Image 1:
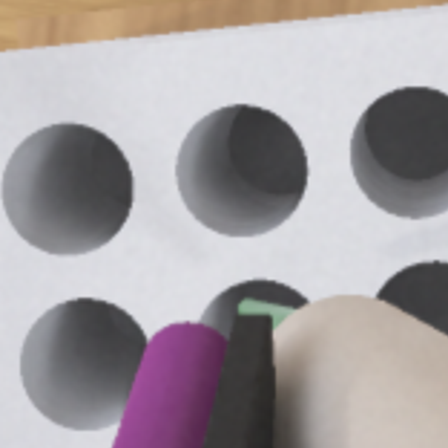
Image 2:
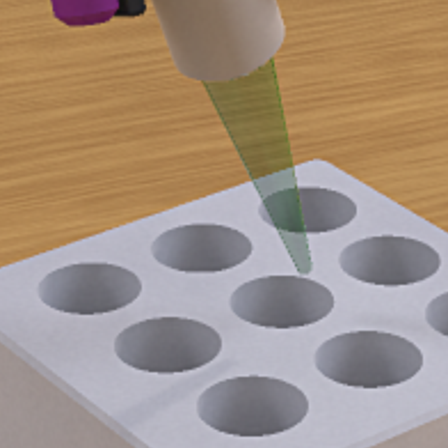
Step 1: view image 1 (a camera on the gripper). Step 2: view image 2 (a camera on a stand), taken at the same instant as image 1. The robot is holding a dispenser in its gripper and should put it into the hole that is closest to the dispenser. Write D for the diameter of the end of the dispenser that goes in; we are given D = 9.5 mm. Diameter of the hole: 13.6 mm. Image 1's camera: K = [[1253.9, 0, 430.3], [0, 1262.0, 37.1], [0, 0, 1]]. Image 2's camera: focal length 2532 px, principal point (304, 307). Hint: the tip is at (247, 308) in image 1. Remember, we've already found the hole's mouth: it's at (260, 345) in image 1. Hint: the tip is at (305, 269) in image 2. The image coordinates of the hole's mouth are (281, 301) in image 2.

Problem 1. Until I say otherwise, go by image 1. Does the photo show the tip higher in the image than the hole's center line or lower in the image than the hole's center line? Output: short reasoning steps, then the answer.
Tip at (247, 308), hole at (260, 345)
Gap along the axis ≈ 7.2 mm
Pushed straight in, it lands at (257, 293)
Its miss has a component of 52.3 px up in the image
Scale that way ≈ 9.8 px/mm
Offset = 52.3 / 9.8 = 5.3 mm
Answer: higher

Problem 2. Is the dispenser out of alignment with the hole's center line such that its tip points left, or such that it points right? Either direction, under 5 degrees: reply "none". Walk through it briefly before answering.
Tip at (247, 308)
30 mm back along its center line: (322, 374)
If it were straight, that would be at (191, 397)
The difference has a component of 129.2 px right
At about 13.57 px/mm, that's 129.2 / 13.57 = 9.5 mm
Its back end leans asin(9.5 / 30) = 18° that way, so its tip points left
Answer: left

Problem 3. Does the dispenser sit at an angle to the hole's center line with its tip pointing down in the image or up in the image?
down
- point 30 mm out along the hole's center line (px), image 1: (211, 439)
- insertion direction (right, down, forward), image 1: [-0.01, 0.00, 1.00]
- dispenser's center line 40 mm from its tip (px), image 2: (219, 17)
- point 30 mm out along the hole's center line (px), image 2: (281, 89)
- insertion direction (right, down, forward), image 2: [0.00, 0.86, 0.50]
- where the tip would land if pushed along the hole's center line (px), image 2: (305, 318)
